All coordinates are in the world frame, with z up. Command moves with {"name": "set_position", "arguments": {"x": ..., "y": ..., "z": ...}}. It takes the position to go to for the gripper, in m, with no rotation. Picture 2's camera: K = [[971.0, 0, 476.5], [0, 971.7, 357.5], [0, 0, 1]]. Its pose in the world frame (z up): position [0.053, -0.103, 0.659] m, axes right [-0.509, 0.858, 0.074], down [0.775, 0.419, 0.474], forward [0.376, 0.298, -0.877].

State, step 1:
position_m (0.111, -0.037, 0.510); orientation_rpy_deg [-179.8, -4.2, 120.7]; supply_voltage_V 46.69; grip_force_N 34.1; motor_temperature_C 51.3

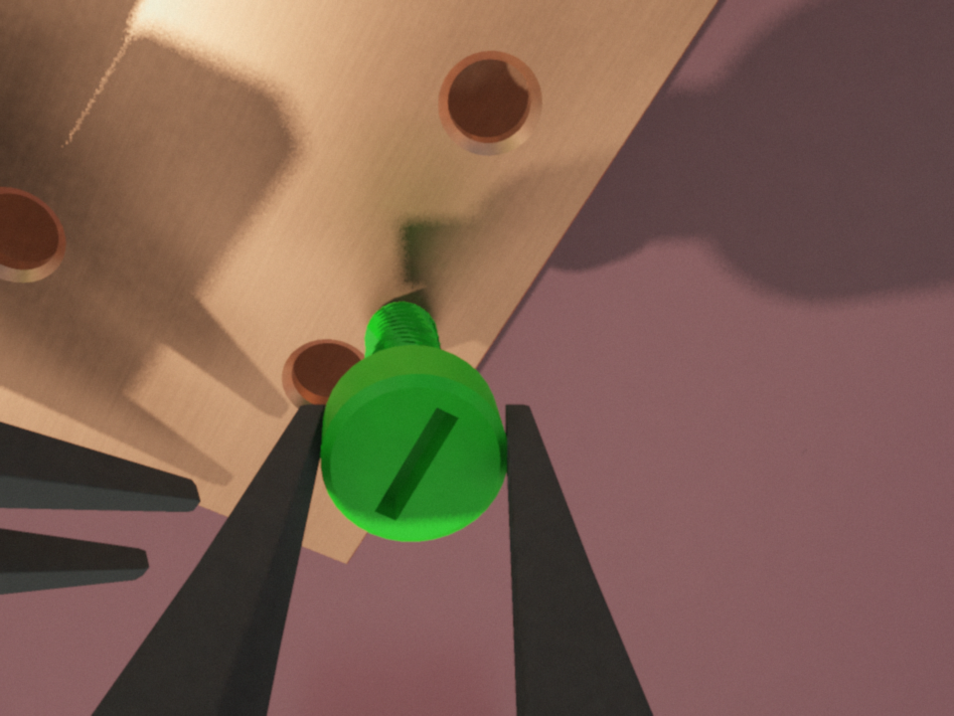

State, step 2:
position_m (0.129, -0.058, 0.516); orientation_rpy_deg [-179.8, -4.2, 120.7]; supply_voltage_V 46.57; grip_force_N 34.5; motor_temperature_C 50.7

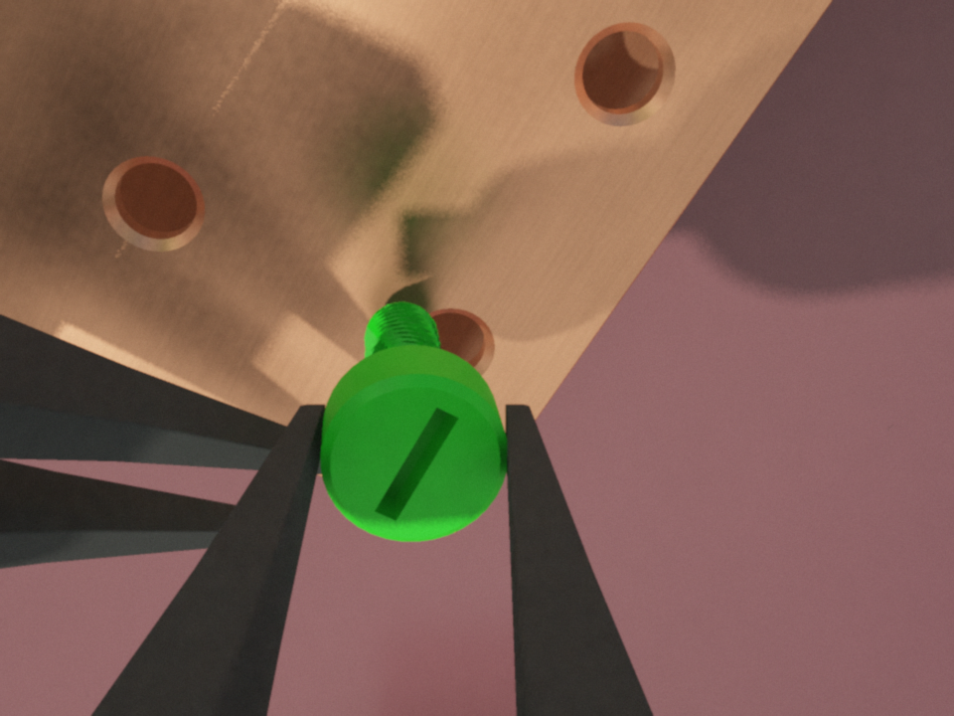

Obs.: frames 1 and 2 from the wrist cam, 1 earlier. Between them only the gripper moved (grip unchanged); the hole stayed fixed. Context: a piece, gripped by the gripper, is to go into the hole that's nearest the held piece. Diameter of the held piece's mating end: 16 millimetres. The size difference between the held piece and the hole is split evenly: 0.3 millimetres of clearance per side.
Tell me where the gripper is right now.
(0.129, -0.058, 0.516)
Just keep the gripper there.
{"name": "set_position", "arguments": {"x": 0.129, "y": -0.058, "z": 0.516}}
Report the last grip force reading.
34.5 N
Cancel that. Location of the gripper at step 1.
(0.111, -0.037, 0.510)
